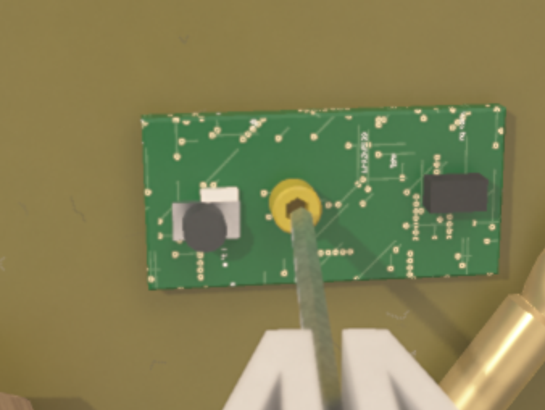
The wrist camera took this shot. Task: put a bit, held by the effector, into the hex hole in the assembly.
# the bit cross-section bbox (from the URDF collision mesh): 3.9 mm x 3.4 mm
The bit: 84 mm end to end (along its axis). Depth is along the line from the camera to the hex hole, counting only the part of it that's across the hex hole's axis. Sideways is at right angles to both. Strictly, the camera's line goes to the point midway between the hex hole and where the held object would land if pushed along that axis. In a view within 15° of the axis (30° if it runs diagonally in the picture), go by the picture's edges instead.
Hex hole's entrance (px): (297, 210)
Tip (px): (301, 218)
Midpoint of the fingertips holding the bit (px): (325, 397)
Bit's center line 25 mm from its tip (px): (309, 283)
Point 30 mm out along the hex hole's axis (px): (328, 269)
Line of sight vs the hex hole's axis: 17°
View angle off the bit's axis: 21°
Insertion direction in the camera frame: [-0.09, -0.24, 0.97]

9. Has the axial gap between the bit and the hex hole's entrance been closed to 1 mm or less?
No
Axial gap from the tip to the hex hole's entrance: 4.0 mm
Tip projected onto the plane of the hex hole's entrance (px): (297, 211)

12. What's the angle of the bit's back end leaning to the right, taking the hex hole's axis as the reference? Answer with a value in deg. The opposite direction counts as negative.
-7

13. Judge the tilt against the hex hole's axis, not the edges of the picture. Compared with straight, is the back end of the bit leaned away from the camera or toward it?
Away from the camera

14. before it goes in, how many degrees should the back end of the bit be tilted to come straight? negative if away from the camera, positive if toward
+2°

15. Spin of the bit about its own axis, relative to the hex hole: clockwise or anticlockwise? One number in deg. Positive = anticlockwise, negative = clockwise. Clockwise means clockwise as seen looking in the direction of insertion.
0
